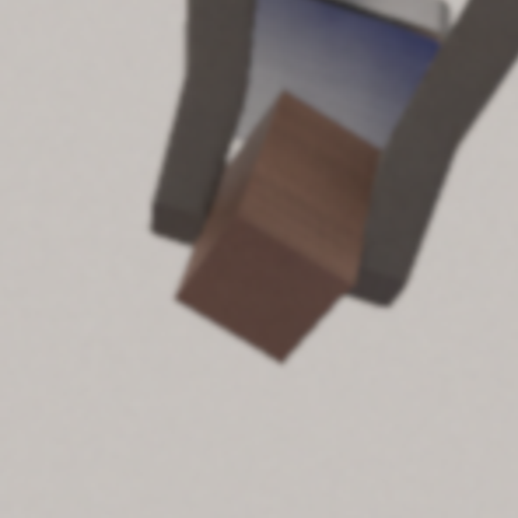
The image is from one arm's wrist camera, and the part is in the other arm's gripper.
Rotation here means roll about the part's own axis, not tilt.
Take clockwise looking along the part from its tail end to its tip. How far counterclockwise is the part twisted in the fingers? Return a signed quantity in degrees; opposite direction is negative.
17

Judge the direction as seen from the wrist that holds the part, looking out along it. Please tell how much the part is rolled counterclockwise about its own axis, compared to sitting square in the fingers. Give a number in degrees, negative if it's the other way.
17
